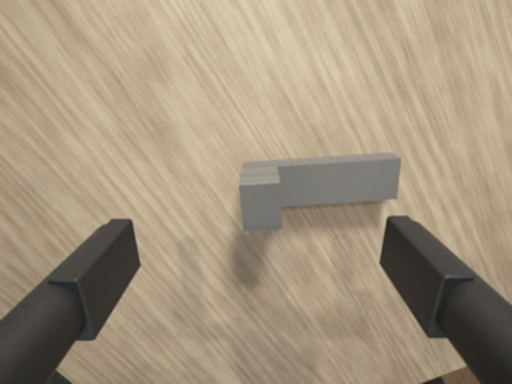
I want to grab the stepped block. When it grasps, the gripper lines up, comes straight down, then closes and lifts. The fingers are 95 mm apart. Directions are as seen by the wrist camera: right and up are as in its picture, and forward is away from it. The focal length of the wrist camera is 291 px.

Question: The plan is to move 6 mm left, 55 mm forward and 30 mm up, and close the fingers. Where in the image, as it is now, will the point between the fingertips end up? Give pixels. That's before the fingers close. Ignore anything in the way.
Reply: (248, 173)

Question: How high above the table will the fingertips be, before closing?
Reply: 28 mm

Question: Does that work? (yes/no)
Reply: yes

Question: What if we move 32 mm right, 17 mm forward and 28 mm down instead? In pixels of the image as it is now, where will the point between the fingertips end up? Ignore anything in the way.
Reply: (330, 297)

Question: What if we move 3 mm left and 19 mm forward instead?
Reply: (252, 234)
